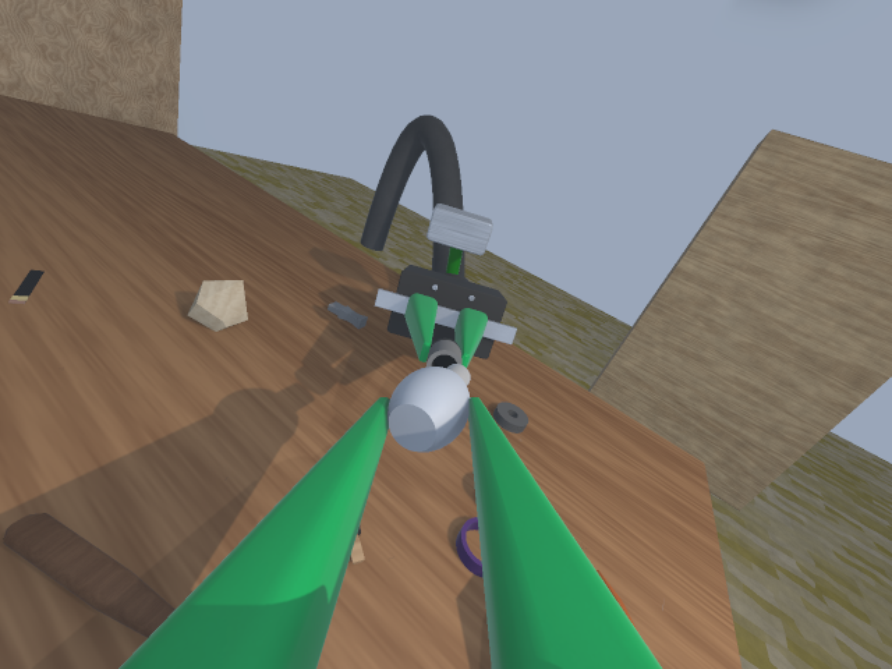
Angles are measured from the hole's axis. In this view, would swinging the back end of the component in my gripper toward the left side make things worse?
Yes

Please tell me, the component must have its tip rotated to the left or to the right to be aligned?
To the left.

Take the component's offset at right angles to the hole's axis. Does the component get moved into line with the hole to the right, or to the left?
left

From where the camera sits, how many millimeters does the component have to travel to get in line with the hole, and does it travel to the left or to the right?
7 mm, to the left

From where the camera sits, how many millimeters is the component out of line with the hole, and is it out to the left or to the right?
7 mm, to the right
